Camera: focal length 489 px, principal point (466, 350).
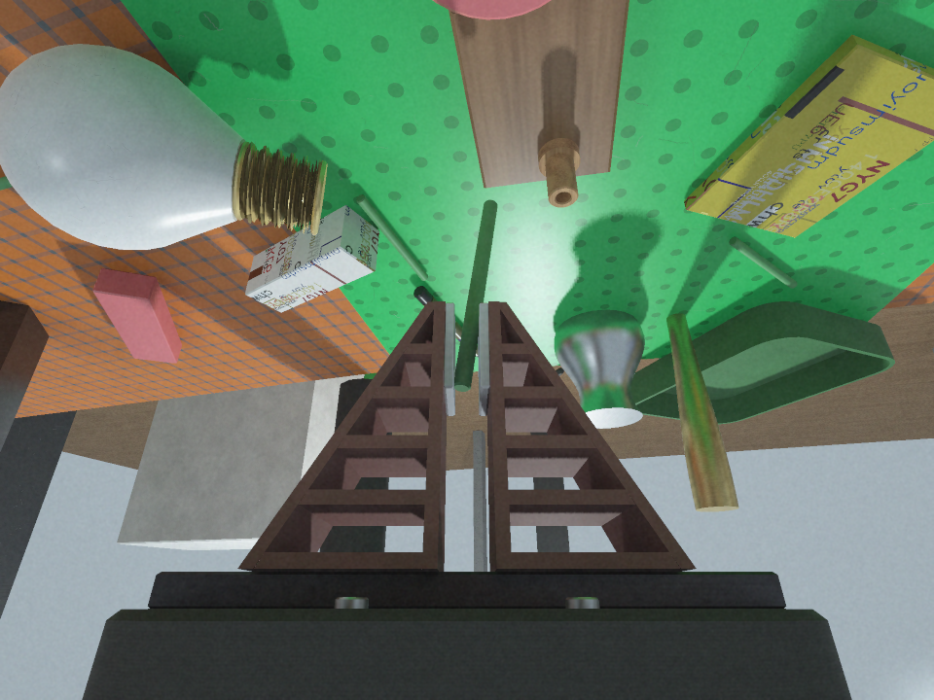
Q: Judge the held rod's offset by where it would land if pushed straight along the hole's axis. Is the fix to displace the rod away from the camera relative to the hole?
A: Yes
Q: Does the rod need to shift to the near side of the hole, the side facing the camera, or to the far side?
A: far
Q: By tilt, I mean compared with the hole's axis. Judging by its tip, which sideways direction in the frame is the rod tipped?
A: Right
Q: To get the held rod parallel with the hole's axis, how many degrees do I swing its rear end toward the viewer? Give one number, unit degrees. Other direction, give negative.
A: -7
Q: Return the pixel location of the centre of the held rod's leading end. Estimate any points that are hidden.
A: (490, 204)
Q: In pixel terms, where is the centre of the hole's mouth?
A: (563, 198)
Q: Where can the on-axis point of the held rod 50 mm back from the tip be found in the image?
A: (468, 343)
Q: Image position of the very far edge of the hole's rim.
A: (563, 203)
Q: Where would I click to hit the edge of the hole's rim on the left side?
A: (555, 199)
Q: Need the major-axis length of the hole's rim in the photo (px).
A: 16 px
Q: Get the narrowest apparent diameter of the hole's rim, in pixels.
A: 11 px
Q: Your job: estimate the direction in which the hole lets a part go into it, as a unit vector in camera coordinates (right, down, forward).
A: [0.00, -0.90, 0.44]
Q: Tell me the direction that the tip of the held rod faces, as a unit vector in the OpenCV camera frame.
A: [0.13, -0.84, 0.53]
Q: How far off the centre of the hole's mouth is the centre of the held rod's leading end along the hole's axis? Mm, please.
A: 3.6 mm
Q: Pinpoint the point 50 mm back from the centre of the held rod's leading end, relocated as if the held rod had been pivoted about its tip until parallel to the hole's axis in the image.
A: (495, 355)
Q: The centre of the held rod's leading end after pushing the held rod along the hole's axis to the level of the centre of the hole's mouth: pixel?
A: (490, 195)
